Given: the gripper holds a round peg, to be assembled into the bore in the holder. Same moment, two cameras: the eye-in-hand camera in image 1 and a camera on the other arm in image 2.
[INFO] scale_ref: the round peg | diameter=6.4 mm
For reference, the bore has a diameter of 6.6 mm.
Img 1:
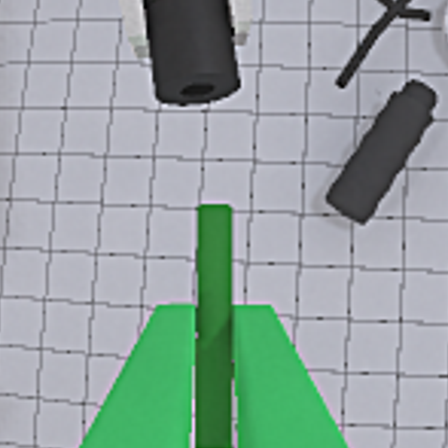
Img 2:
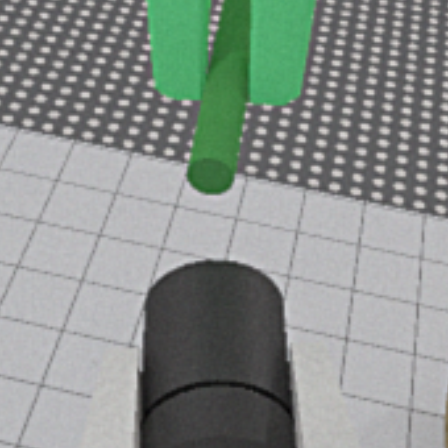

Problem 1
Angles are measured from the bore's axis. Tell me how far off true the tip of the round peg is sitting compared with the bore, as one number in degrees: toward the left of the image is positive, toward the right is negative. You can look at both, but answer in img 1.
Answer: -8.4°

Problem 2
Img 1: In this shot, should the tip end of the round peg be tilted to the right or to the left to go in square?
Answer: It should be tilted to the left.

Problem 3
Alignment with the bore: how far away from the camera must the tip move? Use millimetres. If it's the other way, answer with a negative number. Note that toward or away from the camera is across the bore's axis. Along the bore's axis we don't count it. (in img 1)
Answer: 0

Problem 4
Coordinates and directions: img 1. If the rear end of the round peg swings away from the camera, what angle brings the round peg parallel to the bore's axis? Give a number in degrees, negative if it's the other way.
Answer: -0.7
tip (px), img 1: (214, 207)
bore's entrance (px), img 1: (197, 90)
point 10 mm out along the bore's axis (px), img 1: (205, 141)
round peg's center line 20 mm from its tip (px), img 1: (214, 320)
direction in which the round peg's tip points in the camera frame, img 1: [0.00, -0.98, 0.20]
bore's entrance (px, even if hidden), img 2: (213, 308)
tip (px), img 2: (210, 177)
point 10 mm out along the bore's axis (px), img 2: (211, 245)
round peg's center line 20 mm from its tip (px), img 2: (227, 84)
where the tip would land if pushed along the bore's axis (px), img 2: (214, 308)
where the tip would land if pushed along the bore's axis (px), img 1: (197, 90)

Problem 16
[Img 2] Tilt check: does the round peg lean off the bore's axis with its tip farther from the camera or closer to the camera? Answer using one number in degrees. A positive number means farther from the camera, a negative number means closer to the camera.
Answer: -1.0
